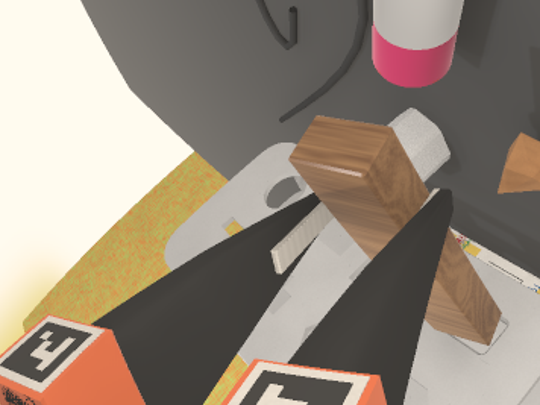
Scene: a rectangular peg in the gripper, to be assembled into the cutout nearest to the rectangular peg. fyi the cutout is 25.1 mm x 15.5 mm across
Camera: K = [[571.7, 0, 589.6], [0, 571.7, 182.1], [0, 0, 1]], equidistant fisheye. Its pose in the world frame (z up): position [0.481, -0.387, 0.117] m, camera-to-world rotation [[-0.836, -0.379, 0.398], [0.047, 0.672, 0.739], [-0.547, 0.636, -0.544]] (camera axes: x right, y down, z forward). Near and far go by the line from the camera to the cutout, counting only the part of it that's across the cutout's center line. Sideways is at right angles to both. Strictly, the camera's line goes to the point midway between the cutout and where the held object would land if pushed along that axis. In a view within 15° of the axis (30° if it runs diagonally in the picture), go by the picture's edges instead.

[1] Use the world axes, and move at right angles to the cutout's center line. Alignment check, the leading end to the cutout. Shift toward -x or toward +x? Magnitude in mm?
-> 0.0 mm
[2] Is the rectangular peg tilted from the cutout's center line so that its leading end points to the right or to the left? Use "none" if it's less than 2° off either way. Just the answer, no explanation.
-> right
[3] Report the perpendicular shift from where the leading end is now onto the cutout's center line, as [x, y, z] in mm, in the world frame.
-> [0.0, 0.0, -0.6]
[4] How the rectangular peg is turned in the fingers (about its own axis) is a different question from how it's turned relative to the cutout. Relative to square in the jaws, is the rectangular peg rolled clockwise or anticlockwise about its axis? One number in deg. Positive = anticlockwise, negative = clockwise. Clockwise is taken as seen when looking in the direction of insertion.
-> -15
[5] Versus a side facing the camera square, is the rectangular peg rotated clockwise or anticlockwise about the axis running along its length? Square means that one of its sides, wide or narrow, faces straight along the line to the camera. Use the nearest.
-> anticlockwise
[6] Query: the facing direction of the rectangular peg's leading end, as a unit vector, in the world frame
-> [0.01, 0.99, -0.13]
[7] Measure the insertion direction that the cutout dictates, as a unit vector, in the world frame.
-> [0.00, 1.00, 0.00]
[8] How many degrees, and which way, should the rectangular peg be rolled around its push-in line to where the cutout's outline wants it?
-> 16° clockwise.
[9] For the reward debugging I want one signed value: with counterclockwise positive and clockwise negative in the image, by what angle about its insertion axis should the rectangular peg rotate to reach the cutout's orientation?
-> -16°
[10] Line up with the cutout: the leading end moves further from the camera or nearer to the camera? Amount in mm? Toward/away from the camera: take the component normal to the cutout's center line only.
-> 0.3 mm further
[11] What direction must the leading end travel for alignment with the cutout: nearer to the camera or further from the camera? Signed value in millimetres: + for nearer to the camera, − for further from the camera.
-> -0.3
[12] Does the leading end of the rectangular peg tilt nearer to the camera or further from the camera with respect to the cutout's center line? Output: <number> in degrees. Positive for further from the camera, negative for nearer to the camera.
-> 4
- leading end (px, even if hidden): (467, 321)
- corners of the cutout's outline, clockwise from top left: (457, 291), (508, 322), (482, 354), (431, 320)
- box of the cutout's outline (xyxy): [431, 291, 508, 354]
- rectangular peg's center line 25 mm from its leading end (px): (445, 293)
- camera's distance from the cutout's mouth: 21.5 cm
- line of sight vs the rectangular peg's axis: 28°
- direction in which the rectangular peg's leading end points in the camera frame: [0.11, 0.58, 0.81]
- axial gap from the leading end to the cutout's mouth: 1.2 mm
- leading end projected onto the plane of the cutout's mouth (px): (468, 322)
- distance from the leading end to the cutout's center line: 0.6 mm
